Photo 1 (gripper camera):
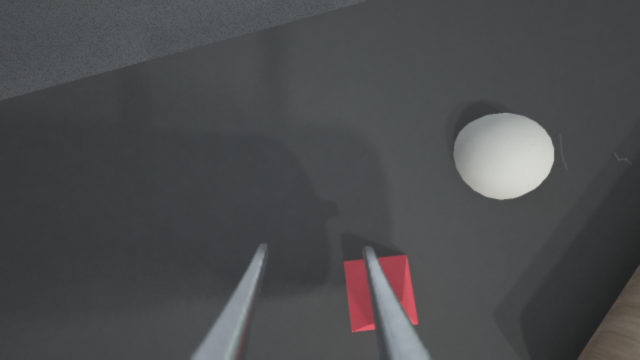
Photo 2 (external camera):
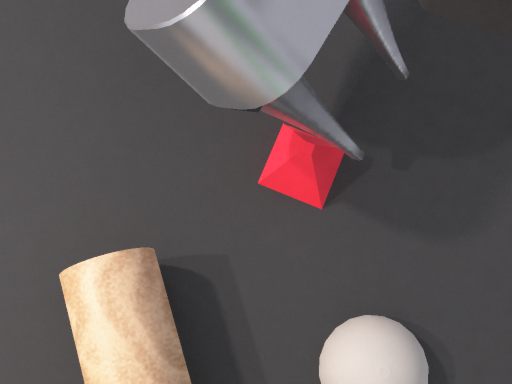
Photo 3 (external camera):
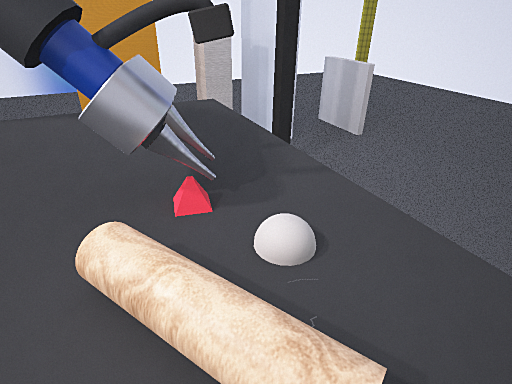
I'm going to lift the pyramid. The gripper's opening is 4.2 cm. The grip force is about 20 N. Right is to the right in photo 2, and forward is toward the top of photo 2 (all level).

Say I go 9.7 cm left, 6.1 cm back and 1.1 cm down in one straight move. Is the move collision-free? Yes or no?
No
